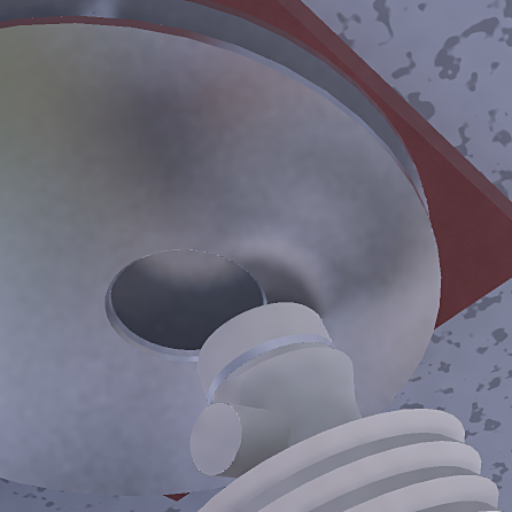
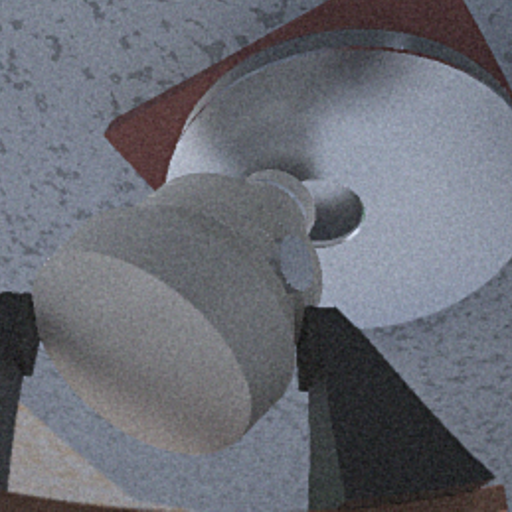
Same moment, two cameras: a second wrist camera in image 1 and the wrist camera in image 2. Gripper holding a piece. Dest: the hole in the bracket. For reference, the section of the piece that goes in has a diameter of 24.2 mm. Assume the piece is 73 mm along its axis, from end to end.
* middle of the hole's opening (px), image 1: [187, 308]
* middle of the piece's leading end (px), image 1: [259, 343]
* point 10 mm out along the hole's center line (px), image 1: [182, 350]
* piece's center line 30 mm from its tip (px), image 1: [320, 487]
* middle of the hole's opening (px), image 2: [317, 215]
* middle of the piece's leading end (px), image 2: [277, 205]
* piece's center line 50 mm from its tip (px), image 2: [189, 303]
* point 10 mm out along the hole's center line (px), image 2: [315, 239]
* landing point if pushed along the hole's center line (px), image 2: [279, 195]
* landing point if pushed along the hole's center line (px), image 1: [260, 326]

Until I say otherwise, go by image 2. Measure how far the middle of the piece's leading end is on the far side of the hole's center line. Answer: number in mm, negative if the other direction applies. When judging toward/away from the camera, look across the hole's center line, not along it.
-6.9

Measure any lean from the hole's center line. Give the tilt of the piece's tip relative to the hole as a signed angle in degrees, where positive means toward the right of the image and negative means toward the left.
+18.1°

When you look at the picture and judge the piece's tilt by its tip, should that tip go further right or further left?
The tip should go further left.

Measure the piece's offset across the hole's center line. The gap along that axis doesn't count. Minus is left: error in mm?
-12.1 mm

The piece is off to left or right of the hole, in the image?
Left

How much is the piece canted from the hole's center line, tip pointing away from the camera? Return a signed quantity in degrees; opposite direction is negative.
12.1

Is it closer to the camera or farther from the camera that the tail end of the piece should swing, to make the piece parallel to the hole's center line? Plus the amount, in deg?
farther, 12.1°
